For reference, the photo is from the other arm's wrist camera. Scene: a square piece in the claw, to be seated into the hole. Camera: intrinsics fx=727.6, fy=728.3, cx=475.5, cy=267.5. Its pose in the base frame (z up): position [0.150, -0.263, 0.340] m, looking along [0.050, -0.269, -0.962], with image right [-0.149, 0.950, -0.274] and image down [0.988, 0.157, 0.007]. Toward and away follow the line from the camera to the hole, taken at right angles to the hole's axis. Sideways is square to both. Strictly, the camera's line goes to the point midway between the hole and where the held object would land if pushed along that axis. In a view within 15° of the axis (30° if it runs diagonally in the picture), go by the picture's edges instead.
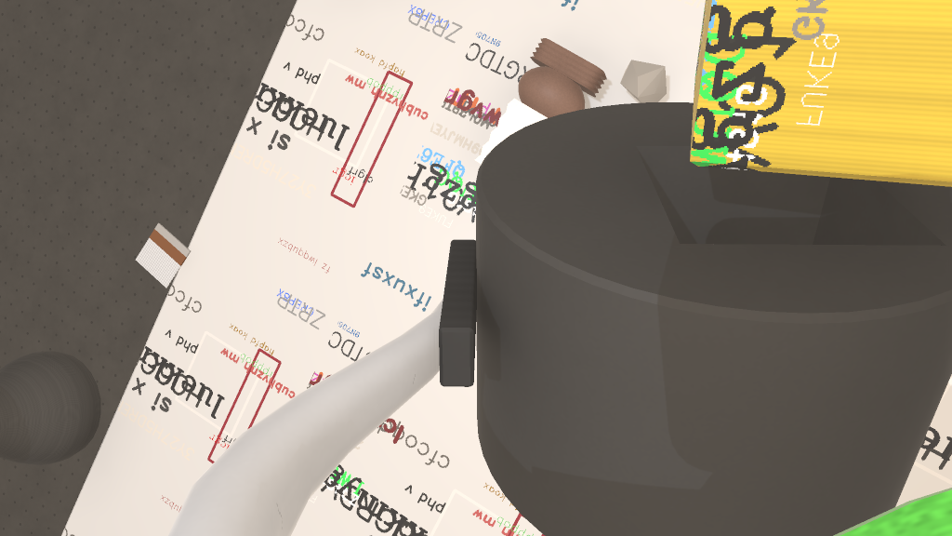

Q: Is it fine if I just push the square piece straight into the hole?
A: No. Tilt the square piece's back end 2.6 degrees farther from the camera, pivoting on its tip. Roll it 14.0 degrees counterclockwise, as seen from its back end. Shift the square piece 3.8 mm left and 4.2 mm closer to the camera. Then guide it straight in.

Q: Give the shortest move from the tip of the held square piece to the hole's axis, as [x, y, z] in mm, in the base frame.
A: [1.8, -4.2, 3.3]

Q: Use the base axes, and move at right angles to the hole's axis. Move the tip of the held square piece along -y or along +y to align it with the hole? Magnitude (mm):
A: -y, 4.2 mm

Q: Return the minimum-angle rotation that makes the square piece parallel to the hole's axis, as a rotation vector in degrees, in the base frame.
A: [0, -2, -1]

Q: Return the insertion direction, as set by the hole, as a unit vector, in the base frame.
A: [0.87, 0.00, -0.49]

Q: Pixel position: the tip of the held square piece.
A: (810, 130)

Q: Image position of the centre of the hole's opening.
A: (769, 188)

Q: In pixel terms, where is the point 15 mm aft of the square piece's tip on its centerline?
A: (834, 27)

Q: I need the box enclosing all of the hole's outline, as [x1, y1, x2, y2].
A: [635, 146, 946, 245]

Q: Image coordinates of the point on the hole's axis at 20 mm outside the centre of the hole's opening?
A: (799, 56)

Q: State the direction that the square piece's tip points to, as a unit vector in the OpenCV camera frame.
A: [0.03, 0.84, 0.55]

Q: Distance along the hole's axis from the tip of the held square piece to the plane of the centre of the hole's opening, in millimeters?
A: 8.5 mm

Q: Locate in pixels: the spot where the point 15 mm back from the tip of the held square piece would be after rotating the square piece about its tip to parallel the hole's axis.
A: (836, 26)

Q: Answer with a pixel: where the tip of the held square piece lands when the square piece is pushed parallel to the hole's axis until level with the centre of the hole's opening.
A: (798, 182)
